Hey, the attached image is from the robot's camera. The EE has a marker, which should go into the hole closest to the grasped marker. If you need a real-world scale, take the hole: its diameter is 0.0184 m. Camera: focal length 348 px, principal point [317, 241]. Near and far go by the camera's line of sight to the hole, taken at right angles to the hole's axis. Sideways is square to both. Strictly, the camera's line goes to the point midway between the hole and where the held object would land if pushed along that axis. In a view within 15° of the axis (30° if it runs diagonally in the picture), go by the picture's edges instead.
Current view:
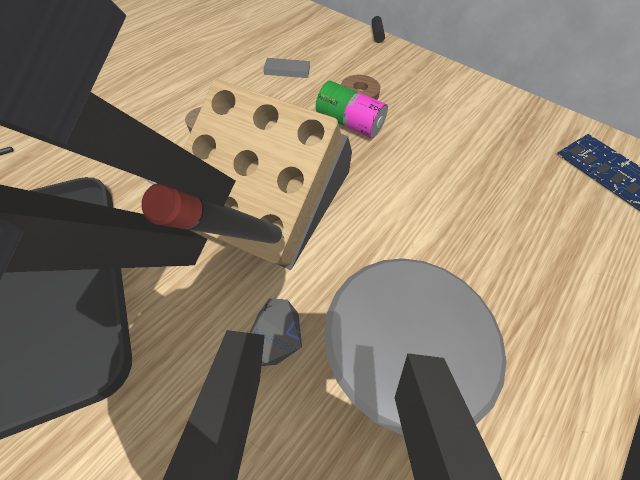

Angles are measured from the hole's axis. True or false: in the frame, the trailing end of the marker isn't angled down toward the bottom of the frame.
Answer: False
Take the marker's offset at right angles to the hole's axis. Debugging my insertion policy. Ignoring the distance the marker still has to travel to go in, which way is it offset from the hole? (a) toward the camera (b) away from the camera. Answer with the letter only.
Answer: a
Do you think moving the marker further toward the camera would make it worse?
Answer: Yes
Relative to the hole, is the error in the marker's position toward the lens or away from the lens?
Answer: Toward the lens
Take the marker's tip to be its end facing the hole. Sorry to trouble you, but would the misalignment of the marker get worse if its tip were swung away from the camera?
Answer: Yes
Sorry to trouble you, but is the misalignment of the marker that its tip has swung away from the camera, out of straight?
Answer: Yes
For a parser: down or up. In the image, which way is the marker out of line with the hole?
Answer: down
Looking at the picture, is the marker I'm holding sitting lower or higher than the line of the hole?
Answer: lower
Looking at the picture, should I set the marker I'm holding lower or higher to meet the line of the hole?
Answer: higher
